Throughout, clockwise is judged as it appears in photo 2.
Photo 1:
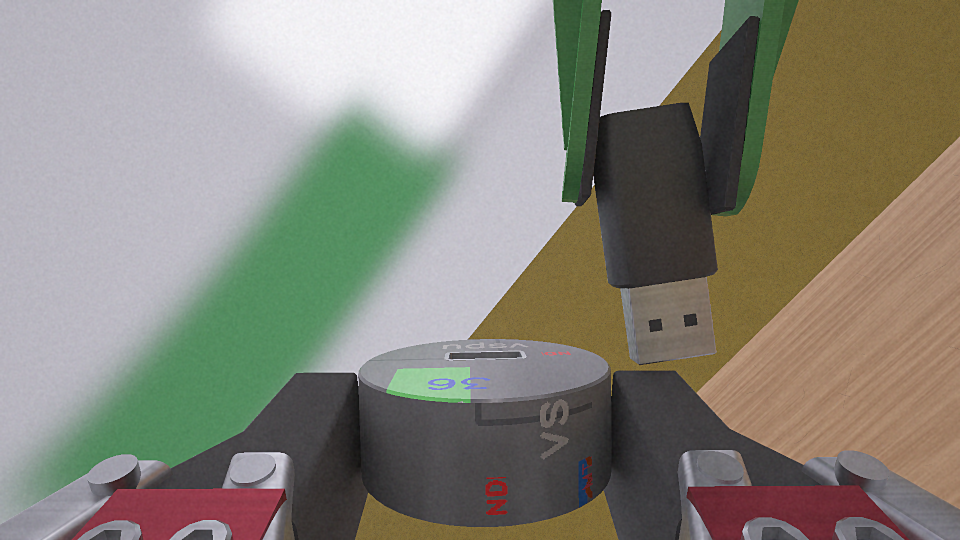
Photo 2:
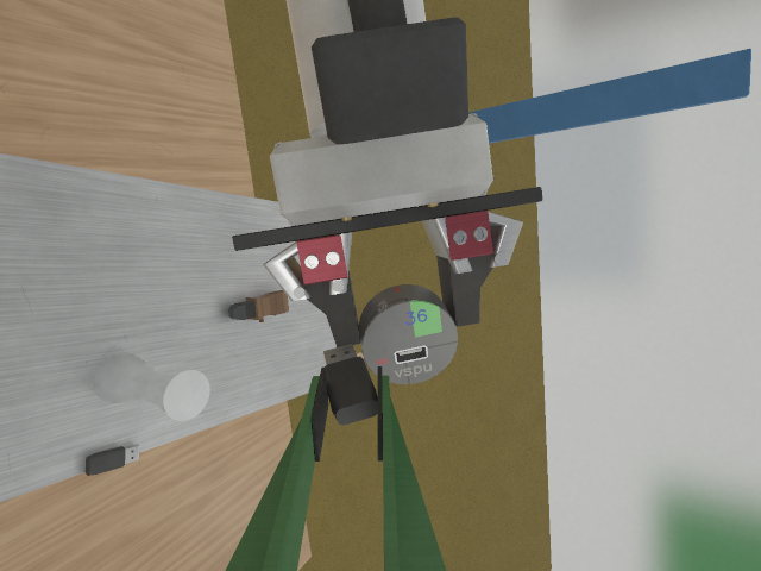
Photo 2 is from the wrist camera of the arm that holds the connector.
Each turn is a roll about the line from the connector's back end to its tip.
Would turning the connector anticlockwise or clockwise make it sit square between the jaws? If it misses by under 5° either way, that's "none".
clockwise
